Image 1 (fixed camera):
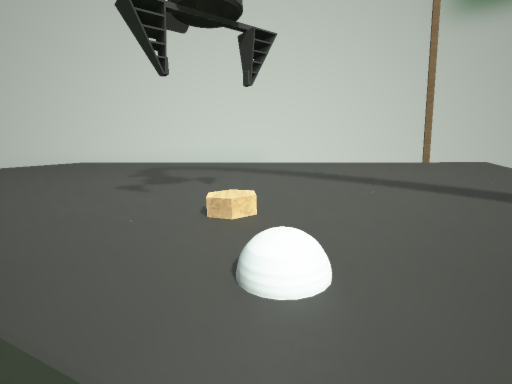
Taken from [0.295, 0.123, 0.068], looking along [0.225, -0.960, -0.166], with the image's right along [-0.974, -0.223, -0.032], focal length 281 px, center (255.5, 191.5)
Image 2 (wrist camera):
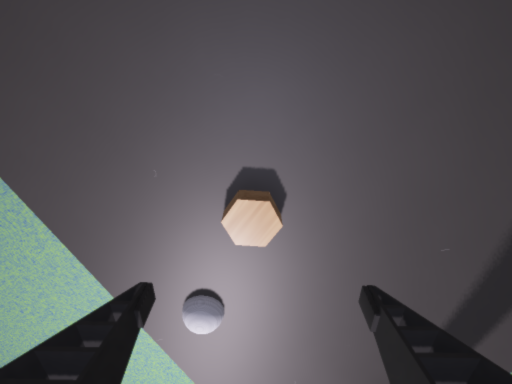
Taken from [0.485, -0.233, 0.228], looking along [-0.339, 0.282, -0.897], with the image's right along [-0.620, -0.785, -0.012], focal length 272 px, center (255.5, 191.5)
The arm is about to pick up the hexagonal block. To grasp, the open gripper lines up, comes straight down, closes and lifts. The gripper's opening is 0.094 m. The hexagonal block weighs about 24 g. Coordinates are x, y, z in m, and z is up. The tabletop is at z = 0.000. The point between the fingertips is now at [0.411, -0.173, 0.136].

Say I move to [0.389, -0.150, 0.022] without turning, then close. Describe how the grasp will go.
The fingers miss it, and close on air.

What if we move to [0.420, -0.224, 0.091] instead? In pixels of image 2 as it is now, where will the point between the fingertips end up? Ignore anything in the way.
[319, 175]

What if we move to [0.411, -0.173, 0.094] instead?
[257, 237]
